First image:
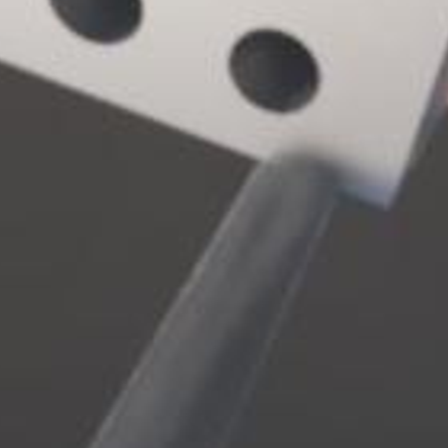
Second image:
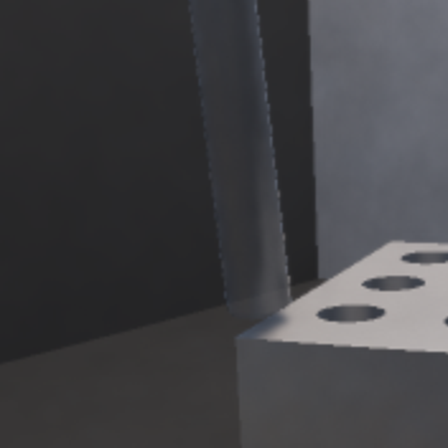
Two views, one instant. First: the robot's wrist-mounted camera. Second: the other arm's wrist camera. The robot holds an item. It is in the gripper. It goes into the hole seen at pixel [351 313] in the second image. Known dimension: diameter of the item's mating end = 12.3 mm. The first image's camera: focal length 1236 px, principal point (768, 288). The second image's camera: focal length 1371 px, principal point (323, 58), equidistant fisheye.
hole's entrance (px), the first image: (274, 71)
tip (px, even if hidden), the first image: (296, 184)
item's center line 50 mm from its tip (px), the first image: (192, 385)
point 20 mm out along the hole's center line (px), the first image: (226, 121)
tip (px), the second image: (260, 310)
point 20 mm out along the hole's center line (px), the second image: (347, 212)
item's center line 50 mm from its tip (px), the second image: (228, 53)
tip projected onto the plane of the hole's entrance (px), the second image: (260, 318)
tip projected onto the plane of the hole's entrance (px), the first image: (299, 180)

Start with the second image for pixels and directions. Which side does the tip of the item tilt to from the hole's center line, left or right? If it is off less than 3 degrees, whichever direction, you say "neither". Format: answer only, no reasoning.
right

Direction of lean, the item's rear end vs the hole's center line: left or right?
left

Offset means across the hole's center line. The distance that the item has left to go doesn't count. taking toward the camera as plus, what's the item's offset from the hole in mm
+1.1 mm

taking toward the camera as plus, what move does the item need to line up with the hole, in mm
-1.1 mm

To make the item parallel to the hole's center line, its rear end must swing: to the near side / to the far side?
far side

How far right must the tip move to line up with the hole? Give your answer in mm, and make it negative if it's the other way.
17.4

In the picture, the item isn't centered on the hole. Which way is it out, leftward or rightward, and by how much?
Leftward, 17.4 mm
